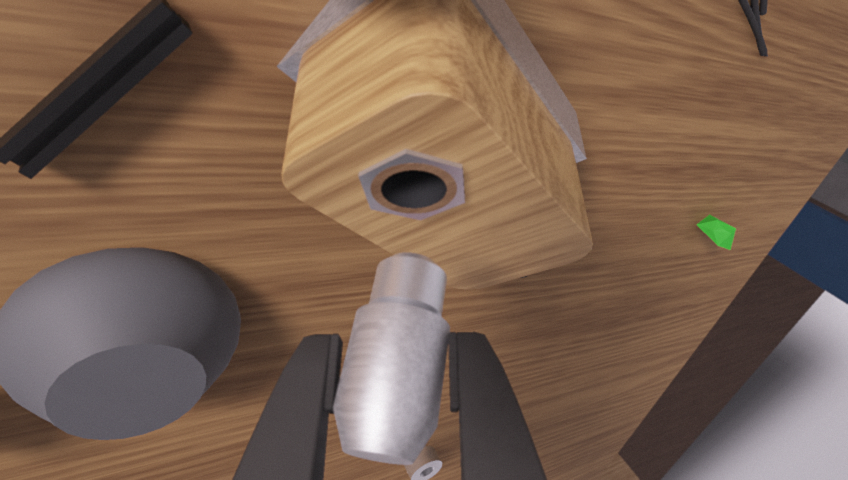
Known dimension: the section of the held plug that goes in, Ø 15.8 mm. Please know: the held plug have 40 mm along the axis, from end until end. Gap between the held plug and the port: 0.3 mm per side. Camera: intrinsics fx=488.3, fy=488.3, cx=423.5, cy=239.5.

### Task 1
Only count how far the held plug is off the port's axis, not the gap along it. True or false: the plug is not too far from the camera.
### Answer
True
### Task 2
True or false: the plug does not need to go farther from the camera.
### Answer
False
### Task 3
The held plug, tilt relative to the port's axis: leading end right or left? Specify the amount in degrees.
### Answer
Right, 9°
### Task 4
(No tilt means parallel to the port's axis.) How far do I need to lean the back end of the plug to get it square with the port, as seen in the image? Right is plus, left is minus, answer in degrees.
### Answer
9°
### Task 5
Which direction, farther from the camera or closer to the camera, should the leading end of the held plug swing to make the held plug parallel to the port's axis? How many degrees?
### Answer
Closer, 1°
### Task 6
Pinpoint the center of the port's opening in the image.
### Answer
[413, 190]
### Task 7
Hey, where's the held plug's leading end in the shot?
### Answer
[413, 264]
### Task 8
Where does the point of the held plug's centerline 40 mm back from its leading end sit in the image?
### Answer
[378, 454]
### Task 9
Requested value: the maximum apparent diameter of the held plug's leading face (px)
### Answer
49 px
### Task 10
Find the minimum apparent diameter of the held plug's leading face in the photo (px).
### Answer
23 px
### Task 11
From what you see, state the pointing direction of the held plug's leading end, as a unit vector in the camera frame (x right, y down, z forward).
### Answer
[0.15, -0.85, 0.51]
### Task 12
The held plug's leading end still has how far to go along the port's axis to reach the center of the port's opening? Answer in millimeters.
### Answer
21 mm
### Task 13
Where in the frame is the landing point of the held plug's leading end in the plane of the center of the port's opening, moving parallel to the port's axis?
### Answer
[413, 187]
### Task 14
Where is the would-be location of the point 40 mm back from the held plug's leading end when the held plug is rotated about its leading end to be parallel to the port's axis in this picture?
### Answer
[413, 458]
